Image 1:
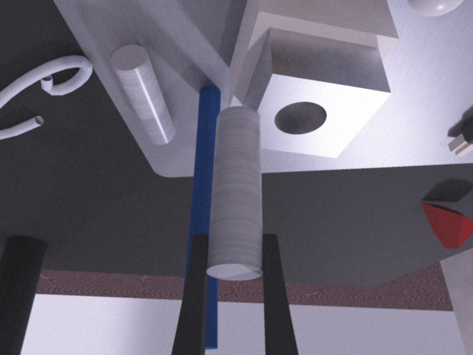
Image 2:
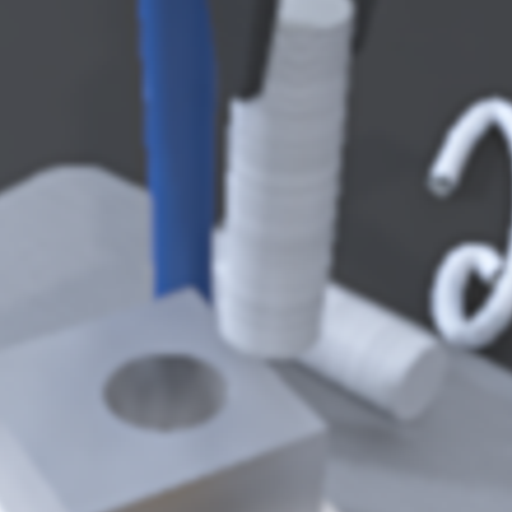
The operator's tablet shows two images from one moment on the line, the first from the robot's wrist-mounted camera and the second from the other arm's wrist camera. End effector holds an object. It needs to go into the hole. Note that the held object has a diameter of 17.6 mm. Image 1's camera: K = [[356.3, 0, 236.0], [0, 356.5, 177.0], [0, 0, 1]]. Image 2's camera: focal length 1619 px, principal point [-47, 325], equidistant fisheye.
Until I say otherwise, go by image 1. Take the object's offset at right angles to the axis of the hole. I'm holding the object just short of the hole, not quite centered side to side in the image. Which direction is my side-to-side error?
Leftward.

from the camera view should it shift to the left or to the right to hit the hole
to the right

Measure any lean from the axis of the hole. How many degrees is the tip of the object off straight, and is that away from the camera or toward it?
2°, away from the camera
